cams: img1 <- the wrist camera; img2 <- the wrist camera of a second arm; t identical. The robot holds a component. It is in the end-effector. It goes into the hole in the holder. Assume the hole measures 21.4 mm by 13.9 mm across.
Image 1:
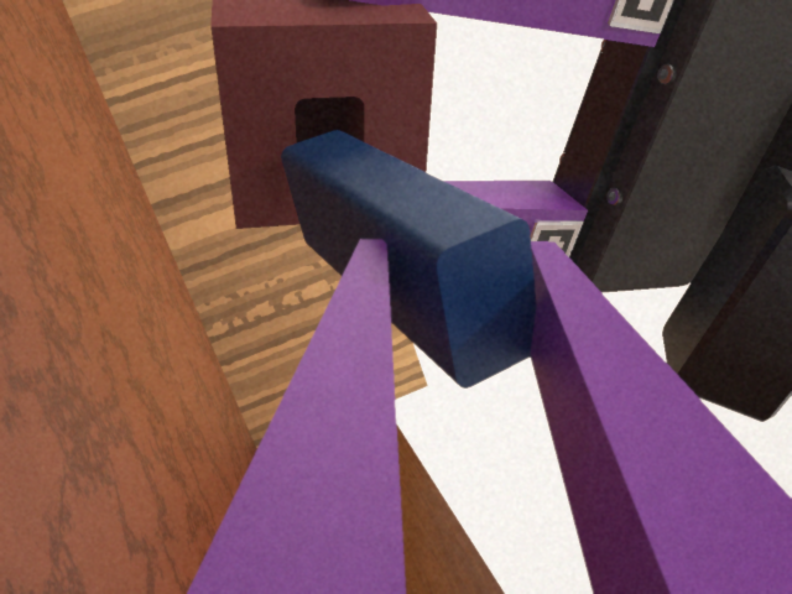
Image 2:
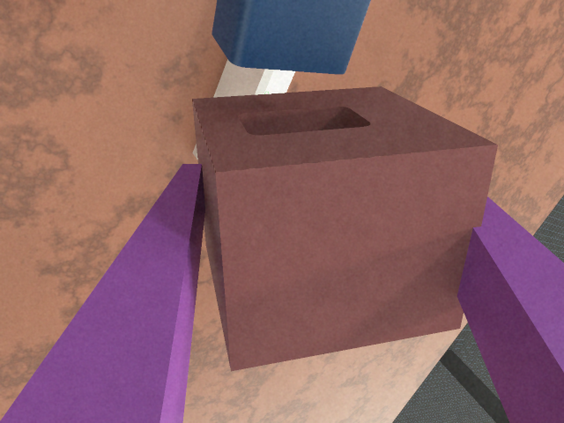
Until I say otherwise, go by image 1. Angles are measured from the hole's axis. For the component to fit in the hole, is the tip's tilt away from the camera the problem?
Yes
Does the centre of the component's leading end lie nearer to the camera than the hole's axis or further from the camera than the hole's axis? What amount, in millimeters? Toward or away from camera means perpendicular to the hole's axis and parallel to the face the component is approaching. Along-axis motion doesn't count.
2.8 mm further
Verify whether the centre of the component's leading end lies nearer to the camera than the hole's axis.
no
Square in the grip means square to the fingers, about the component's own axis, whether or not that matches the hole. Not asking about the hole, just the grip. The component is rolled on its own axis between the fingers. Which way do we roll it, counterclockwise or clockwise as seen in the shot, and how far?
Clockwise, 14°
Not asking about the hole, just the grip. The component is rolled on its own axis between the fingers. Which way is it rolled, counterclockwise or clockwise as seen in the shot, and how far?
Counterclockwise, 14°
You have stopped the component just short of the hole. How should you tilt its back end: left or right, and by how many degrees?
Left, 18°
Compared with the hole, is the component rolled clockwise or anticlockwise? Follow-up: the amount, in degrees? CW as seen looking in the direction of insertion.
10° anticlockwise
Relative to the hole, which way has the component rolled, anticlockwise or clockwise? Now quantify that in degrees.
10° anticlockwise
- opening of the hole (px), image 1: (330, 148)
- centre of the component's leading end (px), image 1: (324, 189)
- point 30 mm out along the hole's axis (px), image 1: (352, 224)
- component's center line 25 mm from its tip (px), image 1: (381, 229)
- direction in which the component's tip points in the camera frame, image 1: [-0.45, -0.39, 0.80]
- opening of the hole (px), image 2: (302, 119)
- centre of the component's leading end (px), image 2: (279, 52)
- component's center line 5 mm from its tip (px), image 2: (286, 23)
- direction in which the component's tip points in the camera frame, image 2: [-0.25, 0.75, 0.62]
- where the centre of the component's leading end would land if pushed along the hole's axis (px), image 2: (279, 117)
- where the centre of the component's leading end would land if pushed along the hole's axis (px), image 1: (318, 164)
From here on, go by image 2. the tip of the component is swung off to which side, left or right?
left
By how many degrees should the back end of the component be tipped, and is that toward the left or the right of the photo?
15°, toward the left.
